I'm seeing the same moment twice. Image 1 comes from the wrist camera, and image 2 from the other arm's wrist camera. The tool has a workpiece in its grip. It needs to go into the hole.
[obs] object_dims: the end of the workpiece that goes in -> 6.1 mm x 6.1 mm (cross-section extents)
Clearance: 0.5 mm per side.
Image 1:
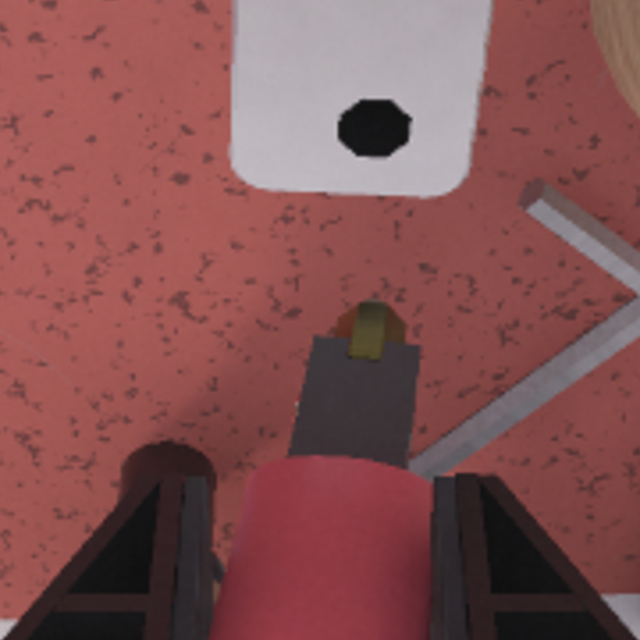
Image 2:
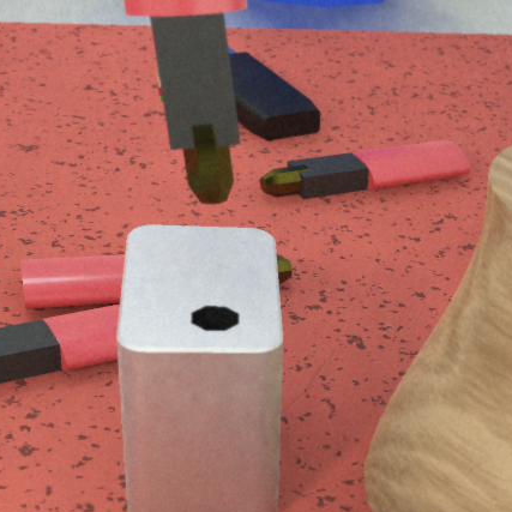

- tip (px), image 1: (374, 316)
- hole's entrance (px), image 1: (374, 128)
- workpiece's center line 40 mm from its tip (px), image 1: (321, 622)
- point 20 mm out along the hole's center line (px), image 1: (378, 266)
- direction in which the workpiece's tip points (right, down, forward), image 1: [0.12, -0.56, 0.82]
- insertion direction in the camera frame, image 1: [0.00, -0.70, 0.71]
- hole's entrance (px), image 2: (215, 318)
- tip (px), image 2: (213, 200)
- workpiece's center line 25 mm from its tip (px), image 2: (187, 12)
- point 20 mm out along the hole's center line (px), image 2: (214, 198)
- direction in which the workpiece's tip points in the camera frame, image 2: [0.02, 0.89, 0.46]
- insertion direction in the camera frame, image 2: [-0.14, 0.80, 0.58]
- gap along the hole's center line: 21.8 mm
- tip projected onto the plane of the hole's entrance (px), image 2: (214, 333)
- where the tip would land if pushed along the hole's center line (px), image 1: (370, 163)
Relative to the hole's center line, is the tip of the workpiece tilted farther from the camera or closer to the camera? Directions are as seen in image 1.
farther
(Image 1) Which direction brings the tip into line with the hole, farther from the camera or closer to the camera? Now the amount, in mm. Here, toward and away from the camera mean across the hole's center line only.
closer, 4.3 mm
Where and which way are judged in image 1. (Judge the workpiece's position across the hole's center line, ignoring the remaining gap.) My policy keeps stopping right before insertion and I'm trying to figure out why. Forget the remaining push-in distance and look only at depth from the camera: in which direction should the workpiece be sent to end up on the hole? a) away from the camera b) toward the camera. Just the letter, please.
b
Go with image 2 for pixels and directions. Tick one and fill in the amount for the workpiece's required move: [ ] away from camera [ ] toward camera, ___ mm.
Away from camera, 4.3 mm
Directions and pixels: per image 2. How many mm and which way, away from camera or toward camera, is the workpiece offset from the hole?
4.3 mm toward the camera.
